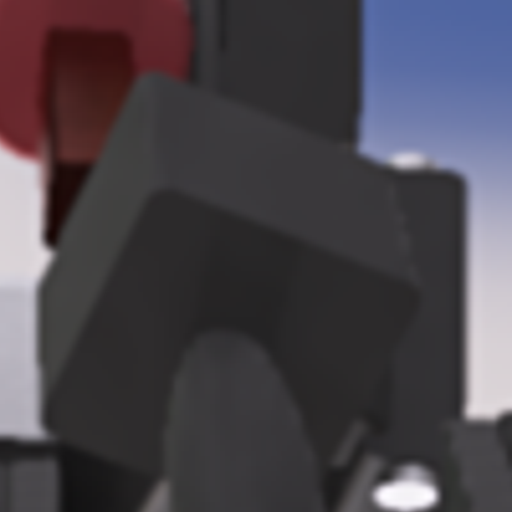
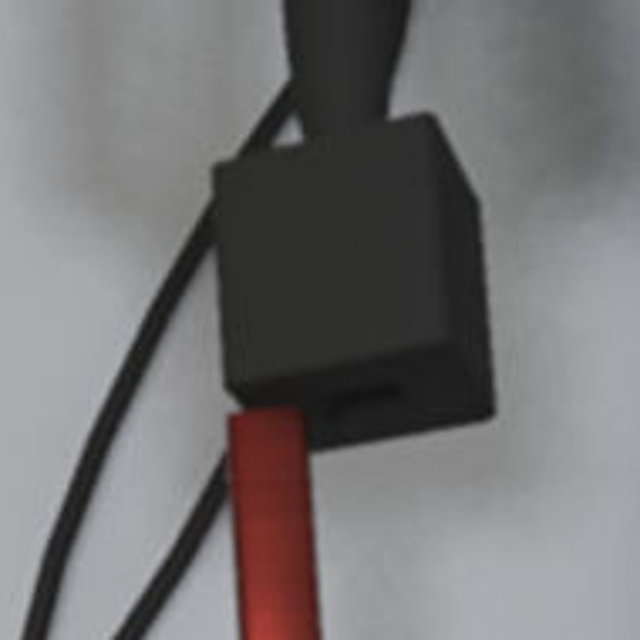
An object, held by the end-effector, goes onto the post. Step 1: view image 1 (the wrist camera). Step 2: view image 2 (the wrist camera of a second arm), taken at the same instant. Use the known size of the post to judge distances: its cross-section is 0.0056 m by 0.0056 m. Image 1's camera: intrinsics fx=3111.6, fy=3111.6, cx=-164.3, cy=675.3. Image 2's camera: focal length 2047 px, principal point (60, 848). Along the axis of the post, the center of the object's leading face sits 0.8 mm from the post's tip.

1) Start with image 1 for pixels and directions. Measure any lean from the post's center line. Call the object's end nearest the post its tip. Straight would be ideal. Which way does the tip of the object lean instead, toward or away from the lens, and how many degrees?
Toward the lens, 2°

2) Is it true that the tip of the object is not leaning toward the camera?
No

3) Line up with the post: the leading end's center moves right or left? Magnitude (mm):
Left, 6.4 mm

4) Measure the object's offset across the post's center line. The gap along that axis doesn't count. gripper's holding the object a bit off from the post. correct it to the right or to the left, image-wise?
to the left

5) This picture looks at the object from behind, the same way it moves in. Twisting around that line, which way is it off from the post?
Clockwise.

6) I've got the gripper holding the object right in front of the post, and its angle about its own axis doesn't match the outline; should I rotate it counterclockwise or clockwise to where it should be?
Rotate it 18° counterclockwise.

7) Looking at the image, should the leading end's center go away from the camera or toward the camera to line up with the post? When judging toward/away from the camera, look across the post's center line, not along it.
Toward

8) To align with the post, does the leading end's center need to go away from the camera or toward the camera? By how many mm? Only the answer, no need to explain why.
Toward, 2.1 mm

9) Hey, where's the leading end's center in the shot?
(210, 233)

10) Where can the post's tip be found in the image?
(94, 209)

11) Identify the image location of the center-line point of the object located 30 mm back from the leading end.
(244, 492)

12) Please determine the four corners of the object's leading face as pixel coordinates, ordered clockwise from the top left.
(143, 63), (396, 165), (272, 393), (28, 298)

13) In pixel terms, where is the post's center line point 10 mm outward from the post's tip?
(99, 279)

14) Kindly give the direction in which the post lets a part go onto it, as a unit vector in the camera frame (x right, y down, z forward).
[0.04, -0.51, 0.86]

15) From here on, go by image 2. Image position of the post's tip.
(266, 426)

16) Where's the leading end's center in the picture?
(363, 405)

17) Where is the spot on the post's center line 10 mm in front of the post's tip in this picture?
(257, 292)

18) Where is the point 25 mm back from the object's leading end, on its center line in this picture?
(340, 67)

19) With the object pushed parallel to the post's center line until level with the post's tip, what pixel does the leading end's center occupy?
(364, 415)

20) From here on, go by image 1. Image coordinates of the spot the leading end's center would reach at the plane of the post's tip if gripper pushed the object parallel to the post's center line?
(209, 228)

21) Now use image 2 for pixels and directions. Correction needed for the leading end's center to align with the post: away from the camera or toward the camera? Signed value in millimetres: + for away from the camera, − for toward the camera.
0.3

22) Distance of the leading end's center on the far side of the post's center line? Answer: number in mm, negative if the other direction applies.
-0.3
